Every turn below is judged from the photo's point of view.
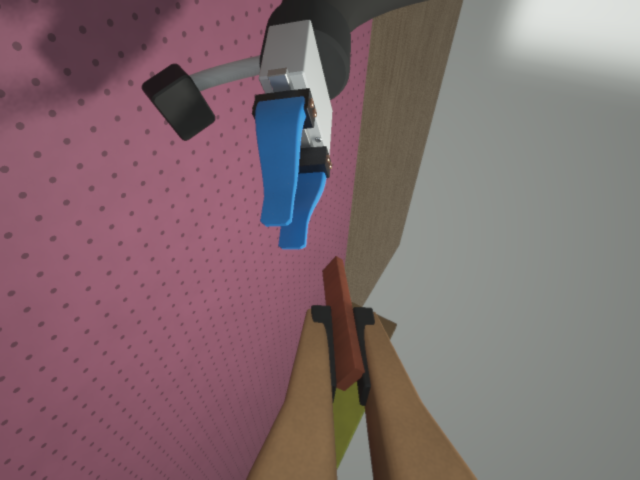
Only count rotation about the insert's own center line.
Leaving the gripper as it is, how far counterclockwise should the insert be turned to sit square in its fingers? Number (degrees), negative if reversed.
31.9
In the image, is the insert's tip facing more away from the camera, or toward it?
Away
